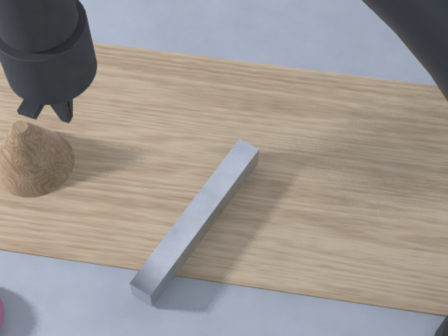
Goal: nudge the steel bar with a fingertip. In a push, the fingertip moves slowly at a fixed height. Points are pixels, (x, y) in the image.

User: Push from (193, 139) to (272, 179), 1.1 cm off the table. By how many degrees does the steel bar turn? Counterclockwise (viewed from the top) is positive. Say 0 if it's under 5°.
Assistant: -26

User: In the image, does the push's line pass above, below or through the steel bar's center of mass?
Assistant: Above it

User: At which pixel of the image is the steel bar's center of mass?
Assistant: (197, 219)
